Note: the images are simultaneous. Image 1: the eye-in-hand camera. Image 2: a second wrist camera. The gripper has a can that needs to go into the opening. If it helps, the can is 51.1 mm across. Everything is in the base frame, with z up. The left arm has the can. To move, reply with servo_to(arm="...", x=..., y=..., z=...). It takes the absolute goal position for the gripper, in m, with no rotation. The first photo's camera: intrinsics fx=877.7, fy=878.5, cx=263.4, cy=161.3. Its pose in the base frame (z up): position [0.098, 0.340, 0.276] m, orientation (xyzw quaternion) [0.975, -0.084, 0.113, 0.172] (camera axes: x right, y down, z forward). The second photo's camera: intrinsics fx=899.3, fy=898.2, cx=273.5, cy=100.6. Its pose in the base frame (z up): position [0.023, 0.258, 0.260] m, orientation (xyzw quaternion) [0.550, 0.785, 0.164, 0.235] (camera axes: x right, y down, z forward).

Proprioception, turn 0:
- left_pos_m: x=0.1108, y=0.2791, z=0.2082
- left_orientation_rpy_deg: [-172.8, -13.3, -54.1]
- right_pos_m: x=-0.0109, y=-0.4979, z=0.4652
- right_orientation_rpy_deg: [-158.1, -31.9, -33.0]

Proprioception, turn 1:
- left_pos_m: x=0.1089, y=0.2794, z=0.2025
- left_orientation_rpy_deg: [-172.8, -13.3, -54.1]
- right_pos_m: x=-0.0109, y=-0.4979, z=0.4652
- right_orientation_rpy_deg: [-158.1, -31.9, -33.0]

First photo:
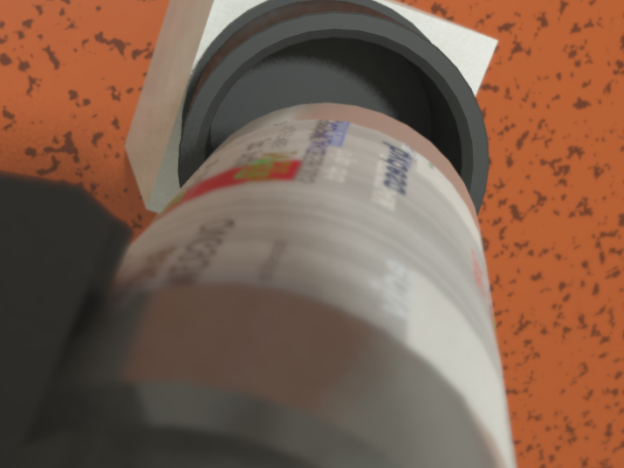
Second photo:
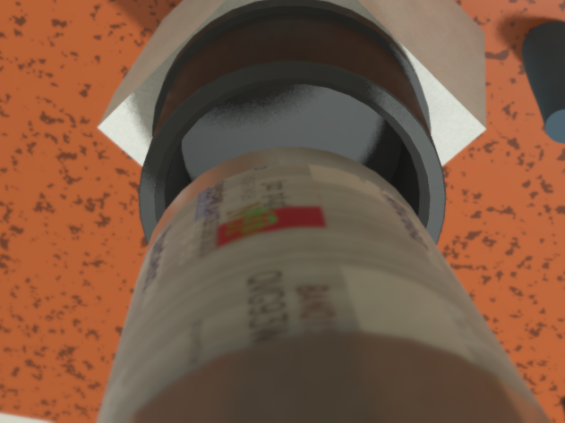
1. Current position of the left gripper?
x=0.1089, y=0.2794, z=0.2025

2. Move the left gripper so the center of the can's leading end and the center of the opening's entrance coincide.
servo_to(arm="left", x=0.1223, y=0.2775, z=0.1653)

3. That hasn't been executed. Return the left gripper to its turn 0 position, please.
servo_to(arm="left", x=0.1108, y=0.2791, z=0.2082)
